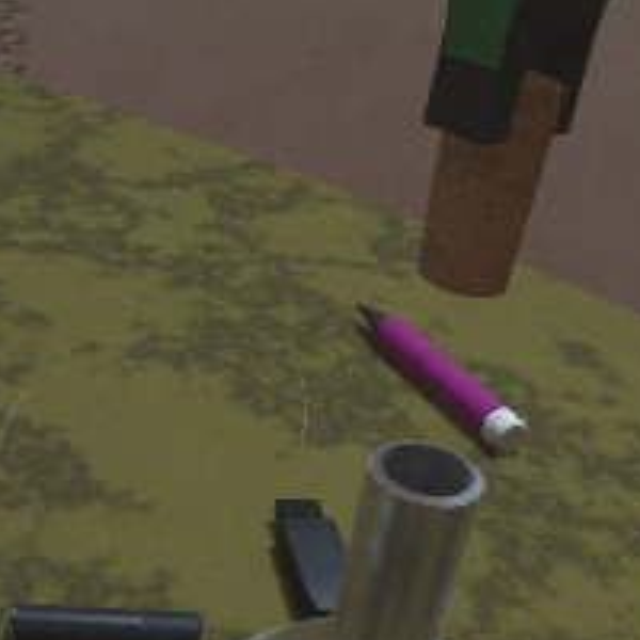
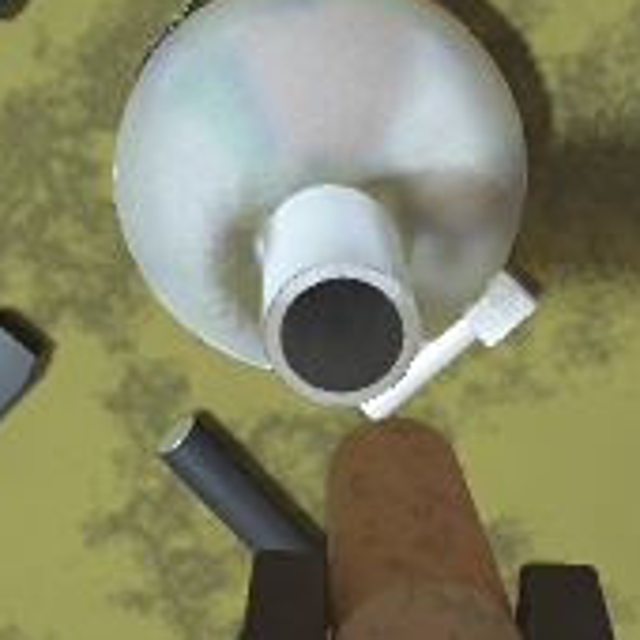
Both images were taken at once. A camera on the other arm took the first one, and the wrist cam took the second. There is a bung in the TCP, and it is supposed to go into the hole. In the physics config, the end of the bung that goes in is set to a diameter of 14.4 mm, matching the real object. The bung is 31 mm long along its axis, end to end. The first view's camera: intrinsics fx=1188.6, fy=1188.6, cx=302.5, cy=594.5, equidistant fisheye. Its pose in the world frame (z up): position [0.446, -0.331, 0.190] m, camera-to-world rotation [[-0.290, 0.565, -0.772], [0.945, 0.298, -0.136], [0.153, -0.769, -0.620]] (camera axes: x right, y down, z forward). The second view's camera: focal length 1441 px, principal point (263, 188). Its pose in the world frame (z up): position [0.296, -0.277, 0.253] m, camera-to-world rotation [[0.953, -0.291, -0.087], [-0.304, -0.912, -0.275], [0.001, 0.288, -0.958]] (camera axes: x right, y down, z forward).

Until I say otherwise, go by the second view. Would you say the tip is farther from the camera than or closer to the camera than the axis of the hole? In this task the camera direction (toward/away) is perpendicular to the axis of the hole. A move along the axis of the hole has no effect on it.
farther
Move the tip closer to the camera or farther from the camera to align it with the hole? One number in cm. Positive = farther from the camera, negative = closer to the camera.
-0.12
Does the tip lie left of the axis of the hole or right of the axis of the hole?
right
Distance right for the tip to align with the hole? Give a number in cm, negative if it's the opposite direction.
-0.31
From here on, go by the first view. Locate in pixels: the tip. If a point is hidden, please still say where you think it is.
(462, 278)
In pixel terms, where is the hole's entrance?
(427, 469)
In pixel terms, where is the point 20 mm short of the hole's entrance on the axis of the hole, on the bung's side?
(454, 360)
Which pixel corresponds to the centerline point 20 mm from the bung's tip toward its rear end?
(492, 147)
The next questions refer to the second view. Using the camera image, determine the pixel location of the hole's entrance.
(341, 335)
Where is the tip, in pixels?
(393, 477)
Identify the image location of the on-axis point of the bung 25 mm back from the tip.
(420, 625)
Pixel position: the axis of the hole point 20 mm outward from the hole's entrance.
(351, 407)
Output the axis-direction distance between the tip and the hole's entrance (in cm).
3.43 cm
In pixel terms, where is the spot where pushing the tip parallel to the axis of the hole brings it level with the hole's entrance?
(368, 340)
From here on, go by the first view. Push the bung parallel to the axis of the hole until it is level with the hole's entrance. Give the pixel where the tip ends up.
(413, 475)
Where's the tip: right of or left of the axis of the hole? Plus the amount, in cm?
left, 0.18 cm
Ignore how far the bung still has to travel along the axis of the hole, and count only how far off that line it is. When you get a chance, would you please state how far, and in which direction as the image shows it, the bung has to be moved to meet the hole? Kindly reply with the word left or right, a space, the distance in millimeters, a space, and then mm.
right 1.8 mm
